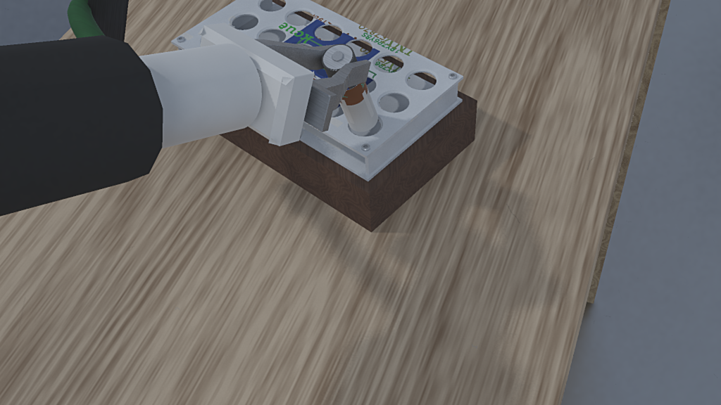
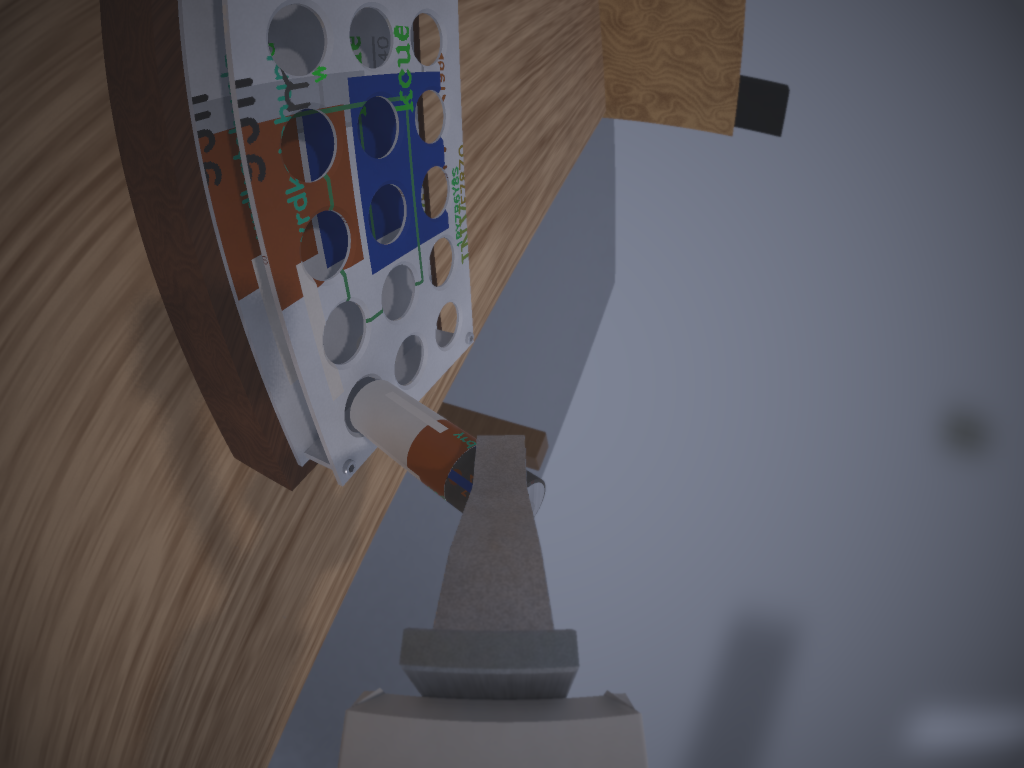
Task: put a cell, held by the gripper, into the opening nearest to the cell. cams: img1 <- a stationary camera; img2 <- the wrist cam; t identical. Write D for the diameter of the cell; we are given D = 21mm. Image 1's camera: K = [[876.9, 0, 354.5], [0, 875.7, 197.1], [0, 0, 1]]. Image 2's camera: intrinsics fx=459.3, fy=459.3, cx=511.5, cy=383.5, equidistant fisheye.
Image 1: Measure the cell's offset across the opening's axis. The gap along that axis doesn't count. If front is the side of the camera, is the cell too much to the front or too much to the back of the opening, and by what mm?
Too much to the back, 0.8 mm.

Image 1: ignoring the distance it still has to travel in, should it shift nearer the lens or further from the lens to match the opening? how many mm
nearer the lens, 0.8 mm

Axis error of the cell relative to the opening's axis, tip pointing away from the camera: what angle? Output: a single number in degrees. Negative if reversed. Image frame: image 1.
12

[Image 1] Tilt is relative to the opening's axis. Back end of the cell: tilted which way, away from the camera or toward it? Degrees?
Toward the camera, 12°

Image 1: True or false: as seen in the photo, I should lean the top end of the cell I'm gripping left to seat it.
False

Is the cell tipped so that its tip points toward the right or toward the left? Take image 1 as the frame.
Its tip points toward the right.
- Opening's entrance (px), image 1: (365, 124)
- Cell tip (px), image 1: (363, 119)
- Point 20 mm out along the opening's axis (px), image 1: (364, 102)
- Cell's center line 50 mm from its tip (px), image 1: (345, 76)
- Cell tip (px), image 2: (373, 406)
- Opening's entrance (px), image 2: (366, 405)
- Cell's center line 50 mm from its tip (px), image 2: (471, 476)
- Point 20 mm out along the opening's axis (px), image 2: (410, 420)
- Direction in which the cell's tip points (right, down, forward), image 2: [-0.76, -0.39, 0.51]
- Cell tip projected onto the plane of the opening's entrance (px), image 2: (365, 403)
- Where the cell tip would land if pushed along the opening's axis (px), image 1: (363, 123)

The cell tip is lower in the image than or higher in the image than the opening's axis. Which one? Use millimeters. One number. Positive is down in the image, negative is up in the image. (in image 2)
-0.8

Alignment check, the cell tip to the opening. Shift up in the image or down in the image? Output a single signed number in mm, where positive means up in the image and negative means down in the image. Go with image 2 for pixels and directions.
-0.8

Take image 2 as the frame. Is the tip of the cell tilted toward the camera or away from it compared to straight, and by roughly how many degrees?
Away from the camera, 11°

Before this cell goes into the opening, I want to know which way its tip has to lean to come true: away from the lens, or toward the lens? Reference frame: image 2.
Toward the lens

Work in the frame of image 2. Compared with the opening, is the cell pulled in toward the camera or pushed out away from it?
Pulled in
